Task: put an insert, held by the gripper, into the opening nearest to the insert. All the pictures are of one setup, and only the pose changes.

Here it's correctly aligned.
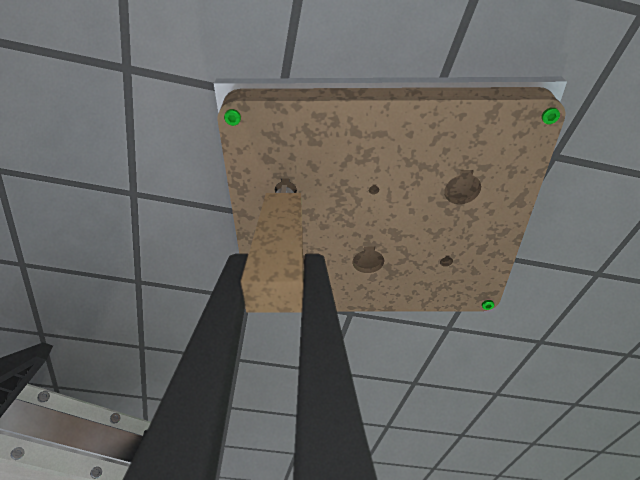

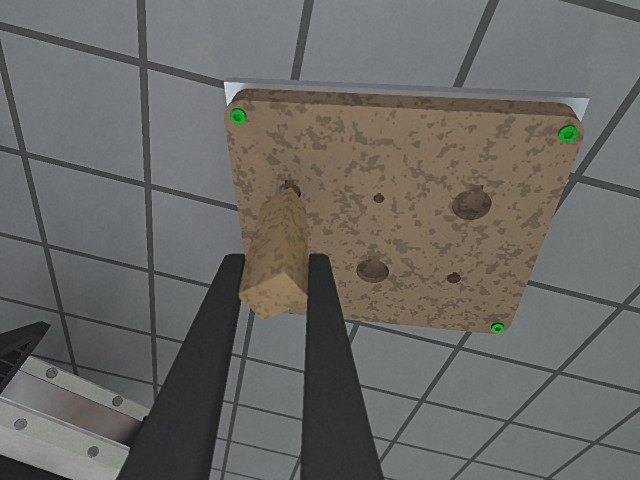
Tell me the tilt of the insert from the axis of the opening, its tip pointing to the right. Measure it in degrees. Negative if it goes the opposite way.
-7
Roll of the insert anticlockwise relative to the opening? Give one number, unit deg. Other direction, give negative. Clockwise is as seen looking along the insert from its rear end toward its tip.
32
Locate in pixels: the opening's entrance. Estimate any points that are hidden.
(289, 192)

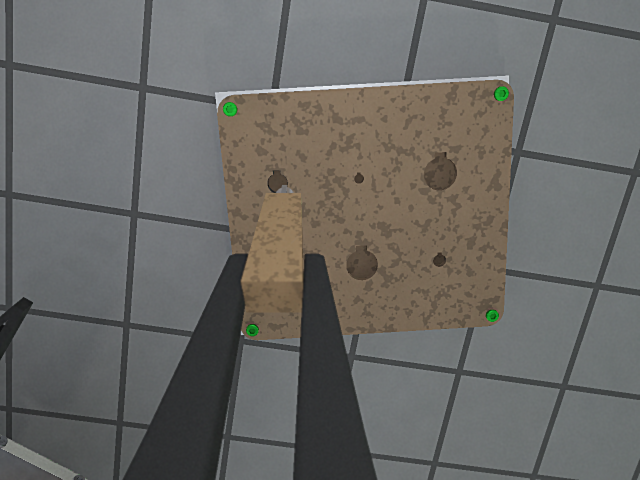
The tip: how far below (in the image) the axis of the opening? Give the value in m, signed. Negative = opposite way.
0.001
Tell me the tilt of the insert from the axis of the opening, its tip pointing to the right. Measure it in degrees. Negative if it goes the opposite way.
2
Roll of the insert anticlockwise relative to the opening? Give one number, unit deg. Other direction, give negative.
-2
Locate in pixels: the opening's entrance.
(277, 183)

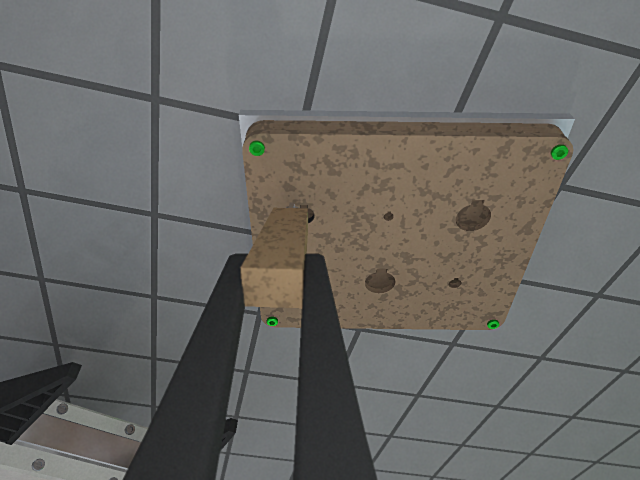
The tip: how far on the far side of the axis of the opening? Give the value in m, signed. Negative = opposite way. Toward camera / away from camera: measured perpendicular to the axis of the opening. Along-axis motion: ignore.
-0.003
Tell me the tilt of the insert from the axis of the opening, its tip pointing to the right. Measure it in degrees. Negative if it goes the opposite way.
4
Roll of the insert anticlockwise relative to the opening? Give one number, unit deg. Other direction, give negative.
1
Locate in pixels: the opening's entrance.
(304, 215)

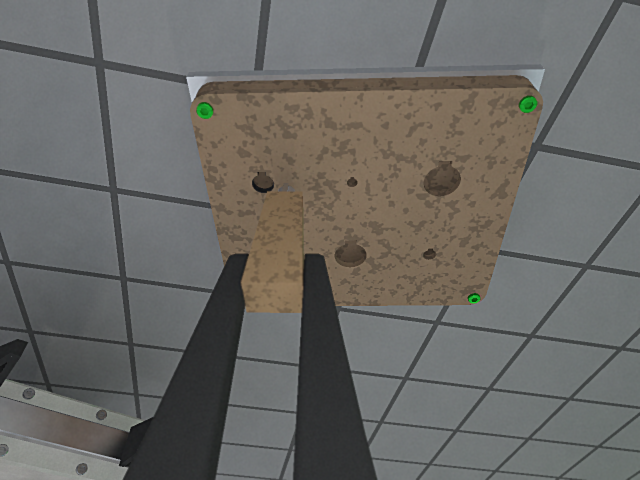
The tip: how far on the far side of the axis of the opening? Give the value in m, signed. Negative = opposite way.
0.000
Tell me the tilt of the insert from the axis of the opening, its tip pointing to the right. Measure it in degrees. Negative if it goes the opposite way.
0
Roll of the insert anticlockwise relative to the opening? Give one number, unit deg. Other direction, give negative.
-1
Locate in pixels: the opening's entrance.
(263, 184)

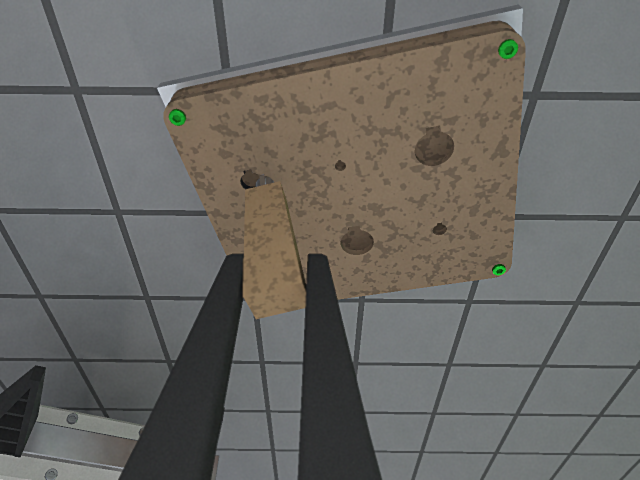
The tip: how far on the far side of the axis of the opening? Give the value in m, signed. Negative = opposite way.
-0.002
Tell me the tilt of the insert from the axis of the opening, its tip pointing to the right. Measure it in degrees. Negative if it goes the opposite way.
-11
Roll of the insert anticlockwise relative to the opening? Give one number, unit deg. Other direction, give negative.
-1
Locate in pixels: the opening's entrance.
(251, 182)

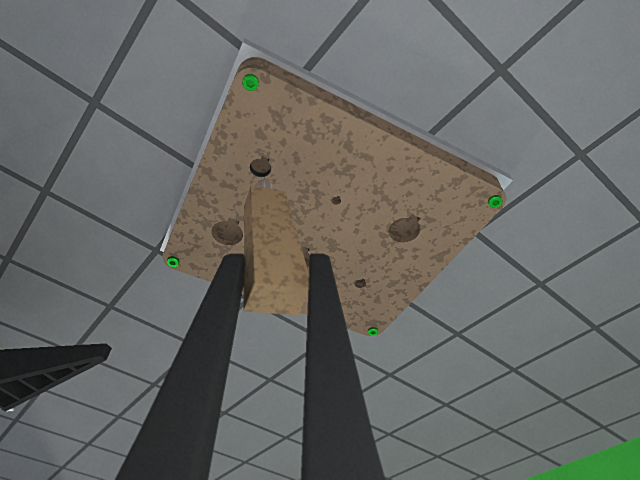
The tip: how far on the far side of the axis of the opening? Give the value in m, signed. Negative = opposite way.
0.000
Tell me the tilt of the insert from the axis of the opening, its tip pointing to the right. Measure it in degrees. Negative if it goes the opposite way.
-11
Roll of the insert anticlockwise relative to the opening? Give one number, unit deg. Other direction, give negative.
7
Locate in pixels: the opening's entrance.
(260, 168)

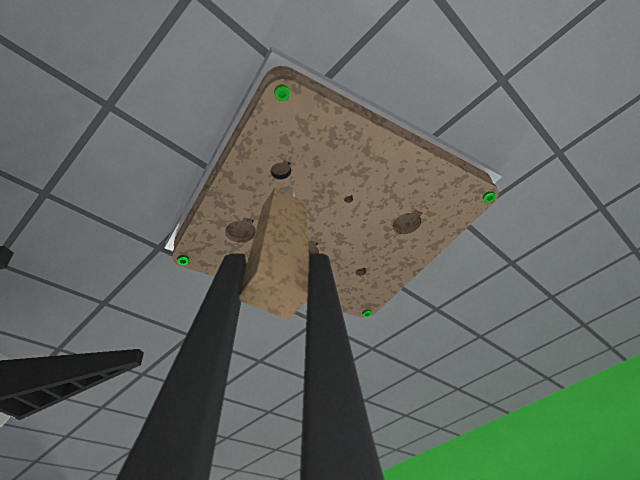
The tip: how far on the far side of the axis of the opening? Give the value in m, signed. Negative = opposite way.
-0.001
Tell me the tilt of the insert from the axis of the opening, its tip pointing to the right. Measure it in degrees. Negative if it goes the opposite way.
7
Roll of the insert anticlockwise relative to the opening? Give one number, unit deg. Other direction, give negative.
0
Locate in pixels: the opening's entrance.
(280, 171)
